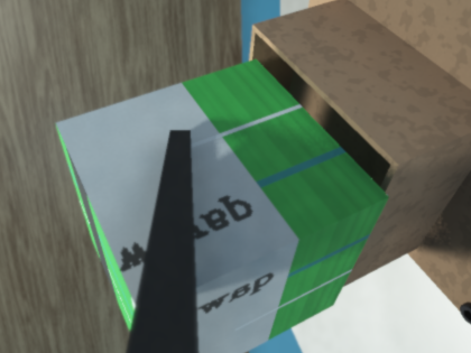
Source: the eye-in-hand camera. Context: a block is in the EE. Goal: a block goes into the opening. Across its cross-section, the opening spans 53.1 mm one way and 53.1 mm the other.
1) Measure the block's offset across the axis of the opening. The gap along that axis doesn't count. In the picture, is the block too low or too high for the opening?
It's too low in the picture.
